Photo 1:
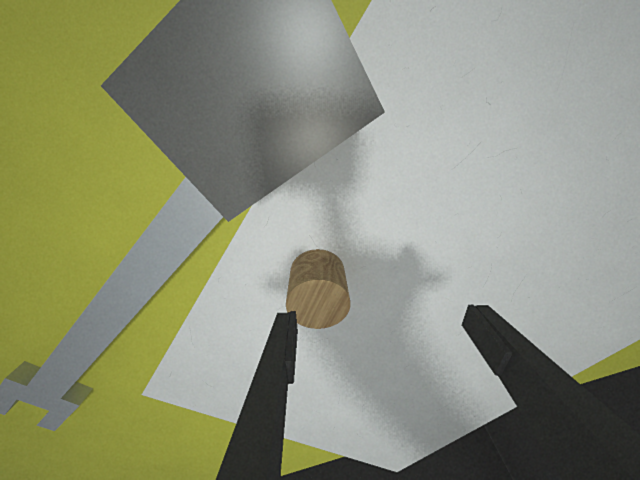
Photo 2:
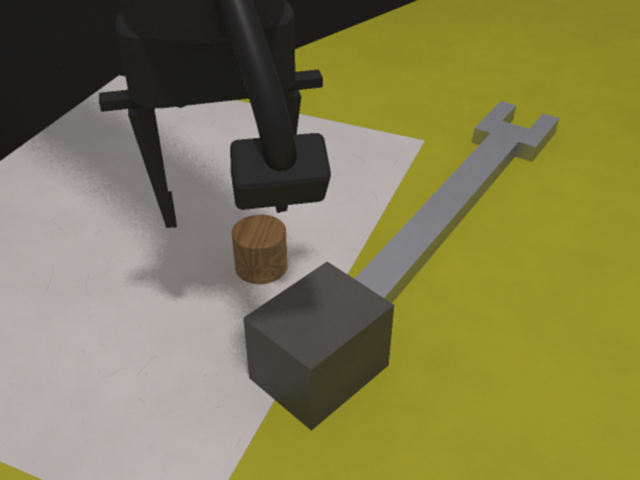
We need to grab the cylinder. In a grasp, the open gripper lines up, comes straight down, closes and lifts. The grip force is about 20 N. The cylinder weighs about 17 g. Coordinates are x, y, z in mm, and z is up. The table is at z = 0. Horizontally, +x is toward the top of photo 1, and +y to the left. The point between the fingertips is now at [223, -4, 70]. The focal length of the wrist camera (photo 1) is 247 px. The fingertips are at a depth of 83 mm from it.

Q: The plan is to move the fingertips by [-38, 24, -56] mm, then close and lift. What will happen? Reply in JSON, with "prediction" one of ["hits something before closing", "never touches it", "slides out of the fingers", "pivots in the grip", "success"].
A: {"prediction": "success"}

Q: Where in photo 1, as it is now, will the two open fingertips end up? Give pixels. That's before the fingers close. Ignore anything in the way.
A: [265, 295] and [357, 291]

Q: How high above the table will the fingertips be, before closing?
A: 13 mm
